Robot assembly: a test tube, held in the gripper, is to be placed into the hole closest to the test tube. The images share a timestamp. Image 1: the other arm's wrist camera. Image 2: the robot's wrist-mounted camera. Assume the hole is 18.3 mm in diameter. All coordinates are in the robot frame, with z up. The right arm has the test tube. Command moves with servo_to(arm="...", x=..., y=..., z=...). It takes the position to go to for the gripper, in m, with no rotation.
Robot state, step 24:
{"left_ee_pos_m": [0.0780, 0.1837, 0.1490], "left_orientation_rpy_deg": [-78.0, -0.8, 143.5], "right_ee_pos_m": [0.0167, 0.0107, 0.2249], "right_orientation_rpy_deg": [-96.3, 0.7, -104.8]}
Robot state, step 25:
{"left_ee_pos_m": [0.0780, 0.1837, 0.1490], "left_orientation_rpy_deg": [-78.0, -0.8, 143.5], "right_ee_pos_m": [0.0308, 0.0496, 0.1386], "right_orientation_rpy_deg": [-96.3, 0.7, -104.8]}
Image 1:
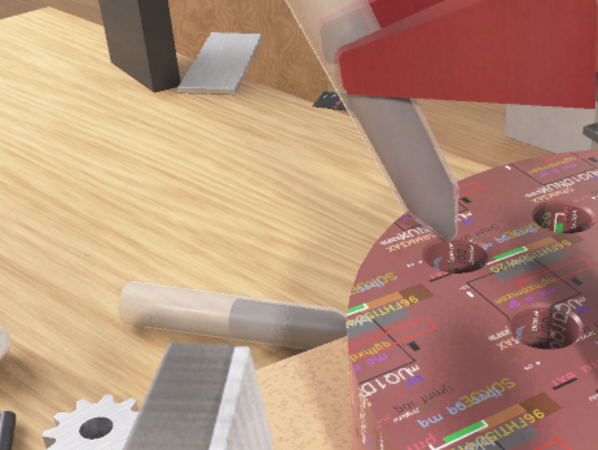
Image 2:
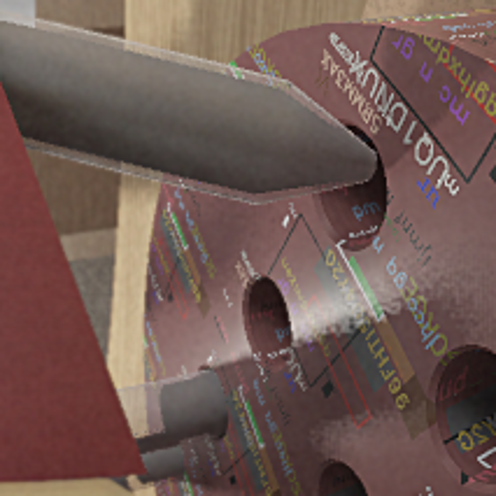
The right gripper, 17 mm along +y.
servo_to(arm="right", x=0.0308, y=0.0666, z=0.1386)

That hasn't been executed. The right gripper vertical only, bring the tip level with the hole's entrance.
servo_to(arm="right", x=0.0308, y=0.0496, z=0.1375)
